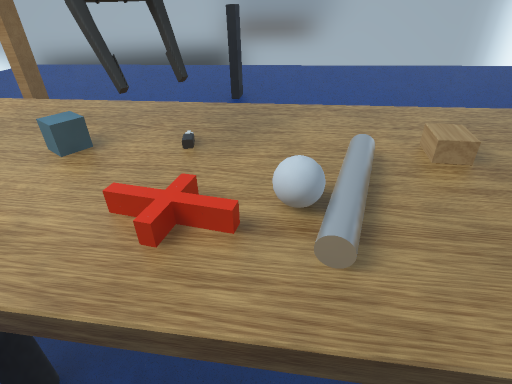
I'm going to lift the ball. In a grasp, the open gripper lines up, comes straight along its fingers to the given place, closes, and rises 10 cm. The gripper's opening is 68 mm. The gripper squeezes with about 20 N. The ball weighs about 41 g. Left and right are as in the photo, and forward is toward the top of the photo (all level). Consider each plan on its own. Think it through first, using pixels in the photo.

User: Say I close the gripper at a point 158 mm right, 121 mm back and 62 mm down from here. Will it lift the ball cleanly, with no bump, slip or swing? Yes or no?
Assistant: Open fingertips: [271, 188] and [318, 164]
Their height above the table: 30 mm
Way in: clear.
The fingers overlap it by 19 mm from their tips.
Width at the pads: 48 mm
Once gripped, the pads press on it about 15° from head-on.
Weight: about 41 g
Center of mass: [298, 181]
The pads can hold that.
Answer: Yes

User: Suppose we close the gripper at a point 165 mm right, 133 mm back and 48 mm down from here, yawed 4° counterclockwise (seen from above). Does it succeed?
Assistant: Open fingertips: [282, 181] and [326, 156]
Their height above the table: 45 mm
Way in: clear.
The fingers overlap it by 12 mm from their tips.
They meet a corner or a slope.
That's too steep for friction to hold.
Answer: No

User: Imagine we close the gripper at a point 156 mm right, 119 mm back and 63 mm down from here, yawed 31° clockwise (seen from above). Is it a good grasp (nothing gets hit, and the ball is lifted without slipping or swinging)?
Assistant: Open fingertips: [259, 179] and [326, 171]
Their height above the table: 29 mm
Way in: clear.
The fingers overlap it by 19 mm from their tips.
Width at the pads: 48 mm
Once gripped, the pads press on it about 15° from head-on.
Weight: about 41 g
Center of mass: [298, 181]
The pads can hold that.
Answer: Yes.

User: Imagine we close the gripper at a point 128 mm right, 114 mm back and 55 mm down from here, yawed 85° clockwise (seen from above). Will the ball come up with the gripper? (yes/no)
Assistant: Open fingertips: [240, 157] and [292, 177]
Their height above the table: 37 mm
Way in: a finger hits the ball at [304, 158].
Answer: no

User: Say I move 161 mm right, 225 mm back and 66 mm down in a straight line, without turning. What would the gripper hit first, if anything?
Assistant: Path of the gripper's tip: [155, 84] to [316, 252]
Height above the table: 92 mm to 27 mm
After 202 mm, a finger hits the ball at [281, 167].
Answer: The ball

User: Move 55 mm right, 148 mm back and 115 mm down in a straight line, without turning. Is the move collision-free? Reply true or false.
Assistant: Path of the gripper's tip: [155, 84] to [192, 238]
Height above the table: 92 mm to -23 mm
After 125 mm, a finger hits the cross-shaped part at [140, 189].
Answer: false
